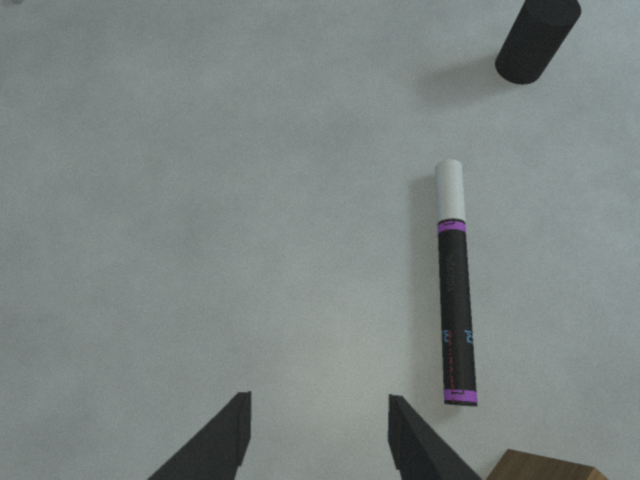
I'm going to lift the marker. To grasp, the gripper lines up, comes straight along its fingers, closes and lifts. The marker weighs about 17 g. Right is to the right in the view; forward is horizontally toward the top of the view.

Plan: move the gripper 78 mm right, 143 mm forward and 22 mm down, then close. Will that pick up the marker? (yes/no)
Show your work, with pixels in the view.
Open fingertips: [413, 134] and [504, 136]
Their height above the table: 40 mm
Way in: clear.
Between the pads: nothing. They close 49 mm to the side of it.
Answer: no

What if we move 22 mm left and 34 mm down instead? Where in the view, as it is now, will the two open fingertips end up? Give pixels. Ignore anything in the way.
[215, 413] and [328, 415]

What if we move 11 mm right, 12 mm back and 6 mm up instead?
[278, 452] and [424, 455]

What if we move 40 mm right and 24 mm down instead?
[353, 413] and [472, 416]
